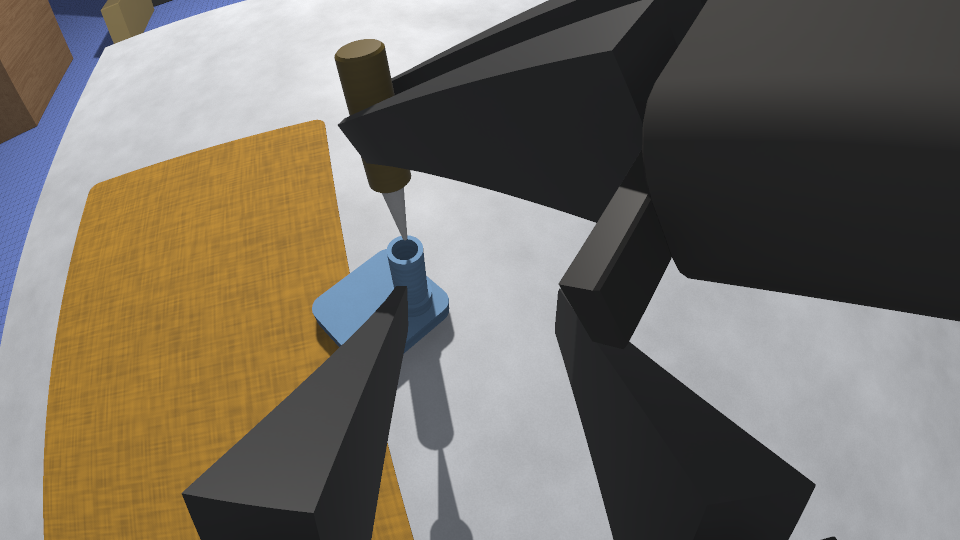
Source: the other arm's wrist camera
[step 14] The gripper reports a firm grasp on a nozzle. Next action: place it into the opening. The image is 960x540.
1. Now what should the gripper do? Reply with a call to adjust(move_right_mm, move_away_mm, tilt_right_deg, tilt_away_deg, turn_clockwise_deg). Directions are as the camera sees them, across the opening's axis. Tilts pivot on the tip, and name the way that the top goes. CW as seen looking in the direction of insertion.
adjust(-0.9, -1.0, 5, -6, 0)
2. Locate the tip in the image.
[405, 238]
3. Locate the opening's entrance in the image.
[404, 249]
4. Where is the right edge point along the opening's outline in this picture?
[418, 247]
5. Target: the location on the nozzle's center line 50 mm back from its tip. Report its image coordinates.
[381, 145]
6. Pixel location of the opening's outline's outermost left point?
[391, 251]
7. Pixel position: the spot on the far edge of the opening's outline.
[403, 239]
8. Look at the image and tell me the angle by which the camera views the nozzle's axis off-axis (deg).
46 degrees
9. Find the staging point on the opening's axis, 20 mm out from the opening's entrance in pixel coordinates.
[400, 219]
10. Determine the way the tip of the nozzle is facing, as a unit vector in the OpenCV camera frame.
[0.08, 0.65, 0.76]
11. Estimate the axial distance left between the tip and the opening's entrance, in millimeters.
6 mm
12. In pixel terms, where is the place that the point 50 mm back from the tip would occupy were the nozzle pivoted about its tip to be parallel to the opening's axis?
[393, 151]
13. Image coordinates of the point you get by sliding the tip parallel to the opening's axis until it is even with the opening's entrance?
[406, 247]
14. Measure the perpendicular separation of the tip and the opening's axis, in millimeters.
1 mm
